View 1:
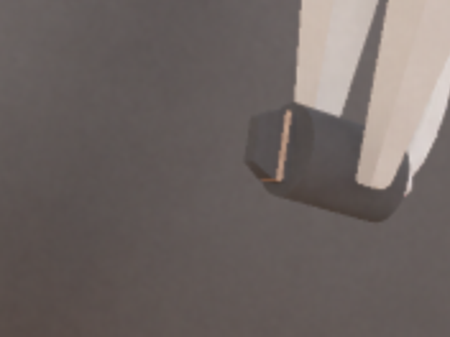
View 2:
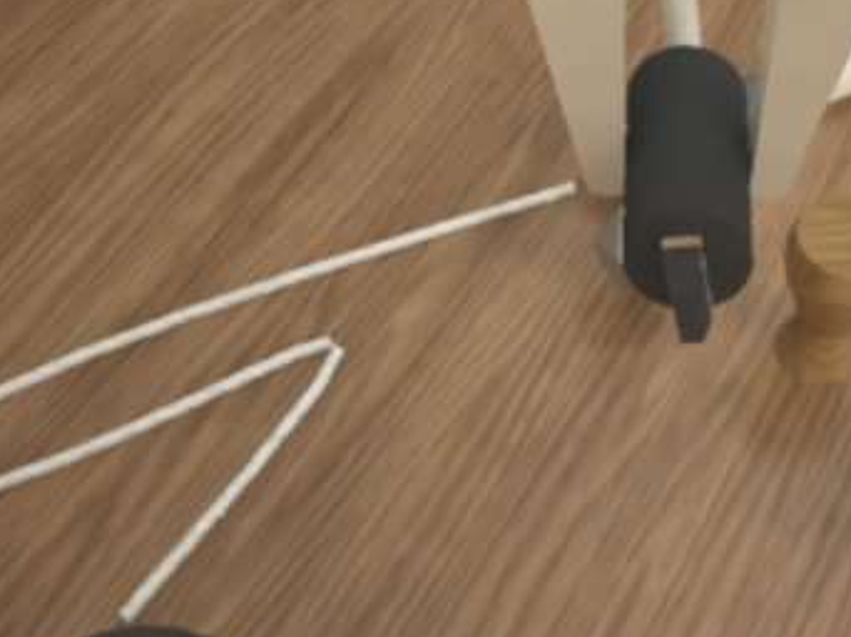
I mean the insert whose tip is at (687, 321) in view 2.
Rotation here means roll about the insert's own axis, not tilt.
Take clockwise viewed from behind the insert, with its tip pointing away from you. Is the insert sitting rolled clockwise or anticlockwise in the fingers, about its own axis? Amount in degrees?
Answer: Clockwise, 10°
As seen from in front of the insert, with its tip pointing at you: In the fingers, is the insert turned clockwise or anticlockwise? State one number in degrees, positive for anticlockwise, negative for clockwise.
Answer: 10
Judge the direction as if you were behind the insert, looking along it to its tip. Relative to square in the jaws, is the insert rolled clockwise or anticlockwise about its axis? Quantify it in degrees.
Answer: Clockwise, 10°
